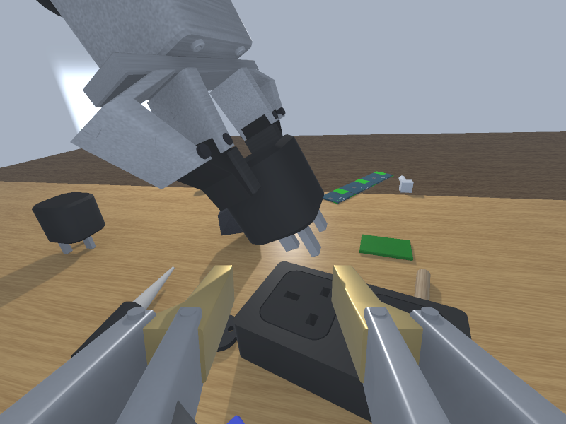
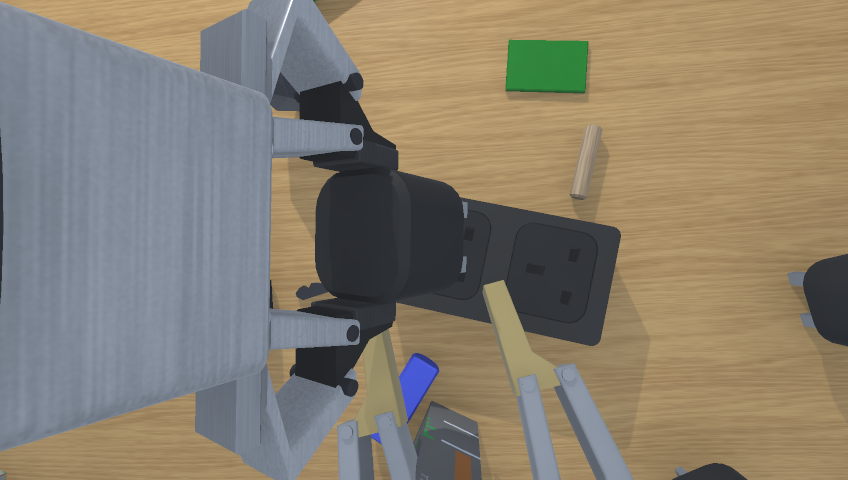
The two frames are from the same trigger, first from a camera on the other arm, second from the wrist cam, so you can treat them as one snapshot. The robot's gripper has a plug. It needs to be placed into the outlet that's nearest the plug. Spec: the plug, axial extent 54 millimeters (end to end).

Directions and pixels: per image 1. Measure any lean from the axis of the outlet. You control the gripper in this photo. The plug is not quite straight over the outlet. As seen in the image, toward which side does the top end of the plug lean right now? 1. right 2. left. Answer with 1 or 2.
2

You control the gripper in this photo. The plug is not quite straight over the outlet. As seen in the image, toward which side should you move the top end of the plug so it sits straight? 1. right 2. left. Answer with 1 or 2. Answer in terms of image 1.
1

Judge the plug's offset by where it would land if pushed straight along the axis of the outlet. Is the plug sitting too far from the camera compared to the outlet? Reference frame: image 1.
Yes

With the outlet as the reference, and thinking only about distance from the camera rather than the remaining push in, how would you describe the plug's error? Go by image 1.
Further from the camera than the target

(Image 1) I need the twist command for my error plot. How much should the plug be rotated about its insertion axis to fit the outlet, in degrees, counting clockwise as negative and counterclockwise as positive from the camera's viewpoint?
-9.7°

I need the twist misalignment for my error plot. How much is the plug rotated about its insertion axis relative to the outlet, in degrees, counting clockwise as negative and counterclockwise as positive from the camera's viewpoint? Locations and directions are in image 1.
9.7°

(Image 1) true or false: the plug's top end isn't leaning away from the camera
false

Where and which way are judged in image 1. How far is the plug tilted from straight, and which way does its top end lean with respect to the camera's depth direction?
4.0 degrees, top end away from the camera

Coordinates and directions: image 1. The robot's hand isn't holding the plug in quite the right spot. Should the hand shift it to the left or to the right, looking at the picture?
It should shift it to the left.

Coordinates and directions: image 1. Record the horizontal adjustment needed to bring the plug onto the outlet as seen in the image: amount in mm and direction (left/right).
1.3 mm left

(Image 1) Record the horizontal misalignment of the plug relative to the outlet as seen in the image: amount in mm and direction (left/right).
1.3 mm right
